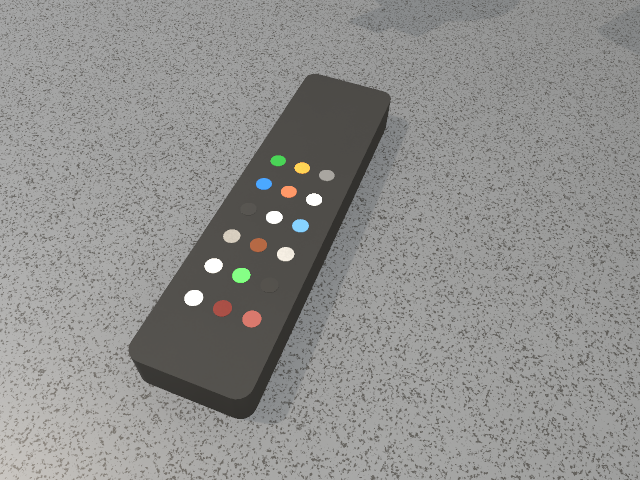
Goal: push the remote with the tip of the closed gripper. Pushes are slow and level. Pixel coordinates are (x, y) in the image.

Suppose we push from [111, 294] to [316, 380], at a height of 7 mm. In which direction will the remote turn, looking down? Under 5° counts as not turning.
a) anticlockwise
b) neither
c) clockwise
a
